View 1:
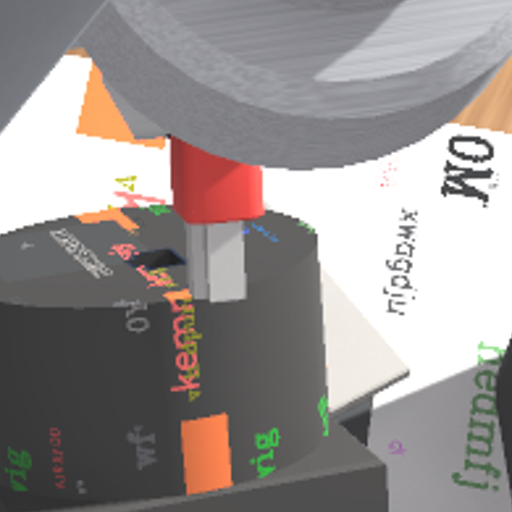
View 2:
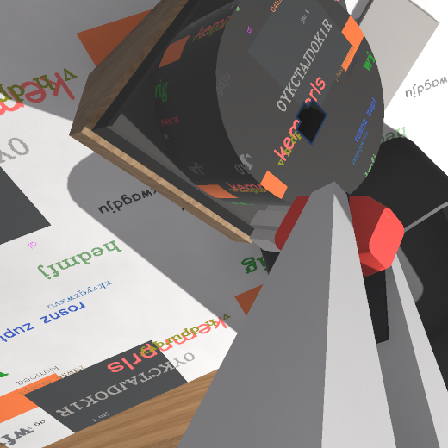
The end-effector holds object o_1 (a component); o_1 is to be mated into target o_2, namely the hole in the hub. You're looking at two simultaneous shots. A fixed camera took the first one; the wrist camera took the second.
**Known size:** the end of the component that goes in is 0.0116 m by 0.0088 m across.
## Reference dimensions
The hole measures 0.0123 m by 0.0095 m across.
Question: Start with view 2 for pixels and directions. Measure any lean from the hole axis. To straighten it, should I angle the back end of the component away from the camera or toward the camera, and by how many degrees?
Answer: Toward the camera, 3 degrees

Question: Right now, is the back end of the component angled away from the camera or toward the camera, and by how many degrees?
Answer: Away from the camera, 3 degrees

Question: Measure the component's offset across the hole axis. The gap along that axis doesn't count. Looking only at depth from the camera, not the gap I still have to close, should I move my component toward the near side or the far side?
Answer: Toward the far side.

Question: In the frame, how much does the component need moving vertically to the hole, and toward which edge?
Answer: 33 mm, toward the top edge

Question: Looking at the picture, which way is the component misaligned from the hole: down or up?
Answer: Down

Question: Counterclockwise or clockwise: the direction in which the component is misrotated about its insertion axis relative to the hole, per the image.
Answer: clockwise

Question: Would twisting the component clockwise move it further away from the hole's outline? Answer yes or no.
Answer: Yes

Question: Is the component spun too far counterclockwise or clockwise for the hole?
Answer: Clockwise
